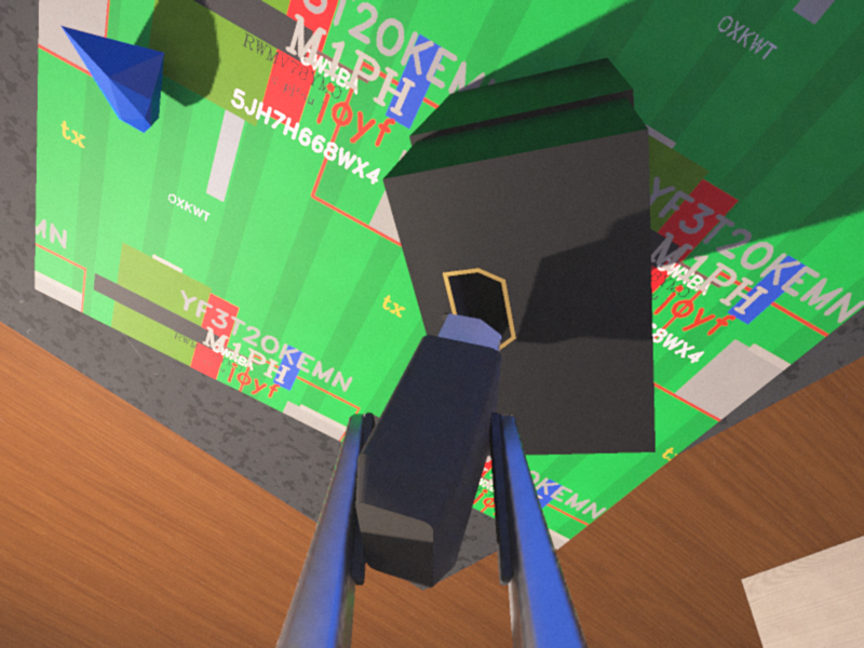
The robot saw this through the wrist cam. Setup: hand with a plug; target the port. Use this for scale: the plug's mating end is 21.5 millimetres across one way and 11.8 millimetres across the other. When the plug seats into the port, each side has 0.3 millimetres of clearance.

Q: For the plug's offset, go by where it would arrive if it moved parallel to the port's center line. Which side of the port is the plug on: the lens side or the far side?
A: the far side
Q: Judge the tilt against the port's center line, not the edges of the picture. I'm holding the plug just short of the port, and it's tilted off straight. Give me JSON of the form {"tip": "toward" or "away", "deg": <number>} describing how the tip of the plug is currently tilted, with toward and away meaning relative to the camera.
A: {"tip": "toward", "deg": 7}
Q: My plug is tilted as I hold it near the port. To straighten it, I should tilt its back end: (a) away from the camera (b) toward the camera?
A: b
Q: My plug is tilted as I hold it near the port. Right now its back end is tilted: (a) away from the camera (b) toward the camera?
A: a
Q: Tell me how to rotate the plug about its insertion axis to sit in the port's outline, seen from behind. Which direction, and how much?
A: Counterclockwise, 14 degrees
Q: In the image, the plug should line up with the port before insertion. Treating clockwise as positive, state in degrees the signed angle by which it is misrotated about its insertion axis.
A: +14°
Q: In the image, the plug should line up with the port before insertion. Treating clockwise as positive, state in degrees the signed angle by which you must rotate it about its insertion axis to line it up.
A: -14°
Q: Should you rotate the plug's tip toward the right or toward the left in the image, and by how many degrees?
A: Toward the left, 7°
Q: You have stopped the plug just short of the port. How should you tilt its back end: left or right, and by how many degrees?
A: Right, 7°
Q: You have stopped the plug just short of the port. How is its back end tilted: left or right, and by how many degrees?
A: Left, 7°
